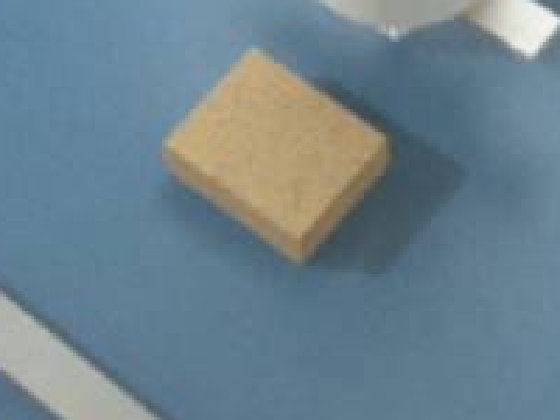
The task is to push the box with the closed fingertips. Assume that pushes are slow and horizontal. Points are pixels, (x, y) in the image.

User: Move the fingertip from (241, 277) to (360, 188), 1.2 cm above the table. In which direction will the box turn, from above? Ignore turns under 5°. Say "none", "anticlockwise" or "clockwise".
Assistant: anticlockwise
